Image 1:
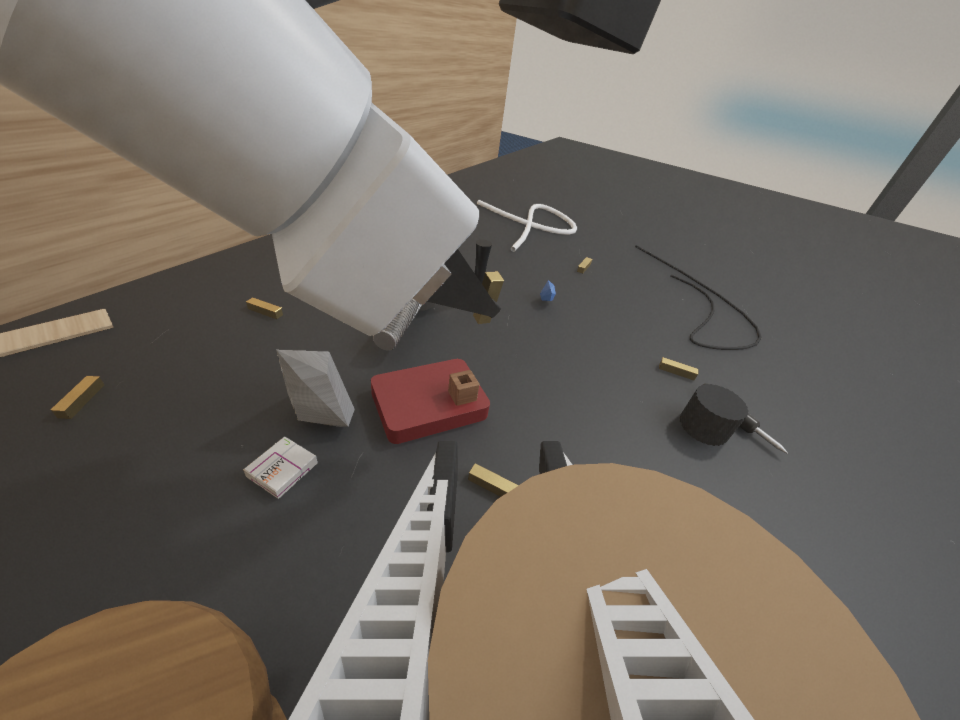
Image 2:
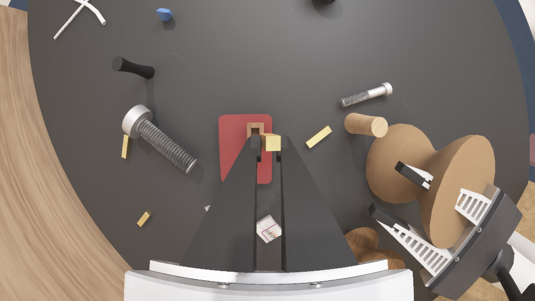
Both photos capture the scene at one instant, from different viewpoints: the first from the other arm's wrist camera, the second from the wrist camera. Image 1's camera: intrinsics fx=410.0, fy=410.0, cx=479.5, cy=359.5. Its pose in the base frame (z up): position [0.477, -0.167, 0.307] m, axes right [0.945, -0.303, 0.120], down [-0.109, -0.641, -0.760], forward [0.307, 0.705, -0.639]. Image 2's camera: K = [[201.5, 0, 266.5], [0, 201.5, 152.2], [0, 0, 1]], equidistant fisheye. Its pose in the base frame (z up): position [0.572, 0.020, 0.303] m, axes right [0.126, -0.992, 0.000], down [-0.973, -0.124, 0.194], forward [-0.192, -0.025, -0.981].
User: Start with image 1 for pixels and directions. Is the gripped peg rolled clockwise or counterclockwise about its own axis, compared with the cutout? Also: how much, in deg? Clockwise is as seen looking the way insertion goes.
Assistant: Can't tell exactly from this view: somewhere between 25° clockwise and 4° counterclockwise. A closer look or another angle would help.
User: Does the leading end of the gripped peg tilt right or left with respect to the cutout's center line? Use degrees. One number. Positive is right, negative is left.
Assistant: -7
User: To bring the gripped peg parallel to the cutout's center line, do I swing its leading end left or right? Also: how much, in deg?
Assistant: Right, 7°
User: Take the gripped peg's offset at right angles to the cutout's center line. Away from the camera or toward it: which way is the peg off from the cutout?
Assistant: toward
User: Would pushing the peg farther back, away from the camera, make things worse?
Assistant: No
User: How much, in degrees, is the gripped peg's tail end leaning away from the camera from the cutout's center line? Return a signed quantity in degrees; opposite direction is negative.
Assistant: -6
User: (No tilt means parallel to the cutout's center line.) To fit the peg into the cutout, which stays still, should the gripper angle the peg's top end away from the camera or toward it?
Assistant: Angle the top end 6 degrees away from the camera.
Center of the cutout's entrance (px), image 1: (464, 379)
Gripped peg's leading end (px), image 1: (481, 319)
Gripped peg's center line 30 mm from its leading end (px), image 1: (494, 277)
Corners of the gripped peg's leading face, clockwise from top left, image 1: (472, 315), (484, 314), (489, 323), (478, 324)
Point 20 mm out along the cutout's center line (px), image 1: (467, 357)
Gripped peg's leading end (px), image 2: (265, 139)
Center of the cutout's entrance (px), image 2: (255, 131)
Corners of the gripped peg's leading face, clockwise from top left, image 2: (259, 133), (271, 133), (271, 144), (259, 145)
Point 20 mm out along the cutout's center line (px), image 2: (253, 134)
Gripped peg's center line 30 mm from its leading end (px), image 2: (273, 143)
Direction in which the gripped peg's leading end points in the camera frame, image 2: [-0.14, -0.14, 0.98]
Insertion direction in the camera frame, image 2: [0.00, -0.19, 0.98]
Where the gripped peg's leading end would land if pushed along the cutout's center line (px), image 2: (265, 131)
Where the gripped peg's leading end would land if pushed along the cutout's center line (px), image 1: (471, 388)
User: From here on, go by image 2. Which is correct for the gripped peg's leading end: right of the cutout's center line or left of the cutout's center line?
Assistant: Right
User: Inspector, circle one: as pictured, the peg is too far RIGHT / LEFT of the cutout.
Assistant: Right
